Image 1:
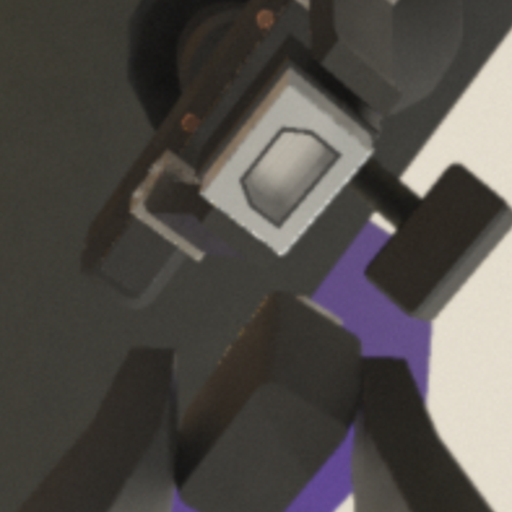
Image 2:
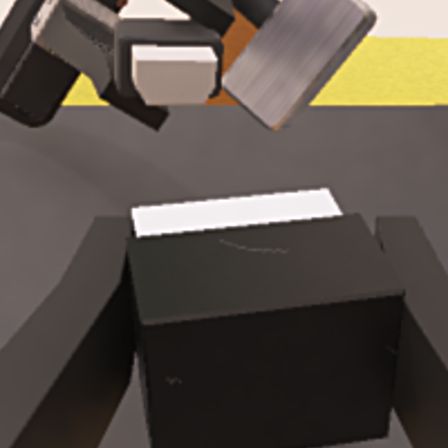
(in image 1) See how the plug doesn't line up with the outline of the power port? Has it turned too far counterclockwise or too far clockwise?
counterclockwise

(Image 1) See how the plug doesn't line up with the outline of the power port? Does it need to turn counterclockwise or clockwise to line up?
clockwise

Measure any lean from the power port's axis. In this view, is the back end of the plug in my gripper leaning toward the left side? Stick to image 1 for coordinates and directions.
Yes

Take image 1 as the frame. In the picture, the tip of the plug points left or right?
right

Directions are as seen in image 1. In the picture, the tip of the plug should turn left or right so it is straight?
left

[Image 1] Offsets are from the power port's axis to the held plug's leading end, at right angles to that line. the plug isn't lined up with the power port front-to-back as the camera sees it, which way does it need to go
back, away from the camera
